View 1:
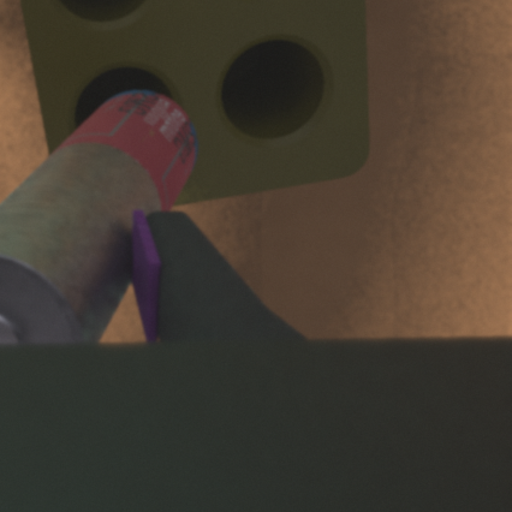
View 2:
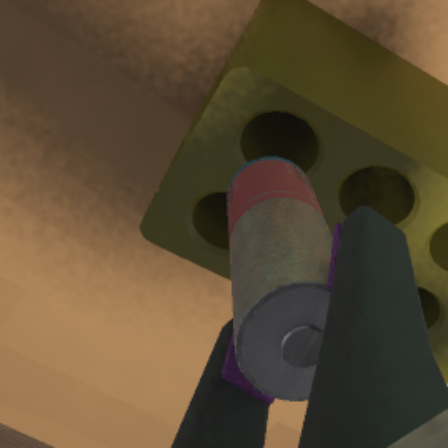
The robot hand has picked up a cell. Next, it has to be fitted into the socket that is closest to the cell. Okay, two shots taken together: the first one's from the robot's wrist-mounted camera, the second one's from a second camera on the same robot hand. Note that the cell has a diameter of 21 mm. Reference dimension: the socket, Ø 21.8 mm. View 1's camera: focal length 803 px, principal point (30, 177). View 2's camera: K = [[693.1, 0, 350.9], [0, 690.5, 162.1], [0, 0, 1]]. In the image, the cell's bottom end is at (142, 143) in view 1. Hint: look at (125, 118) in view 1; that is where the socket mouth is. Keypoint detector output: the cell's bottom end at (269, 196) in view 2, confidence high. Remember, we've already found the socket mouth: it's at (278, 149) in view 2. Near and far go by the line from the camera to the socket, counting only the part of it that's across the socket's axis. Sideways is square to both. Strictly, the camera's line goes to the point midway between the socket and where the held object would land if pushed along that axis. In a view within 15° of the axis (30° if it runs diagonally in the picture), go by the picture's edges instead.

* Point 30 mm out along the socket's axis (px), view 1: (145, 168)
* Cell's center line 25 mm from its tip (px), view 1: (105, 191)
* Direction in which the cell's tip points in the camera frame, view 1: [0.36, -0.35, 0.87]
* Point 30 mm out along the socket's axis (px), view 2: (260, 215)
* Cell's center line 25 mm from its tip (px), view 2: (278, 234)
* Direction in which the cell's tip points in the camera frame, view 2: [-0.19, -0.28, 0.94]
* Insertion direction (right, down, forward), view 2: [0.06, -0.54, 0.84]
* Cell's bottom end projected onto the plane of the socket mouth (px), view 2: (281, 153)
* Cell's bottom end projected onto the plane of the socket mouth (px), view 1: (129, 112)
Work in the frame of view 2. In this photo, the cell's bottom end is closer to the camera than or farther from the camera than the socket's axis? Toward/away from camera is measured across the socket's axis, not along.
Farther
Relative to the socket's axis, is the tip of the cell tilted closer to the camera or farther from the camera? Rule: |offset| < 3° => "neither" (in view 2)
Farther
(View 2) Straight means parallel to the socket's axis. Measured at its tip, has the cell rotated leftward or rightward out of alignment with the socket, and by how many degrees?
Leftward, 9°
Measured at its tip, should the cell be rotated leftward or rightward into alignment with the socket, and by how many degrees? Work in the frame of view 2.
Rightward, 9°
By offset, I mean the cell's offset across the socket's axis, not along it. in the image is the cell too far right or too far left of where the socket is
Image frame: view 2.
too far right
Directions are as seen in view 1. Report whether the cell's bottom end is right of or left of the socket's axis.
Right
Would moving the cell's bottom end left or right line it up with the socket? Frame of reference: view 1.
Left
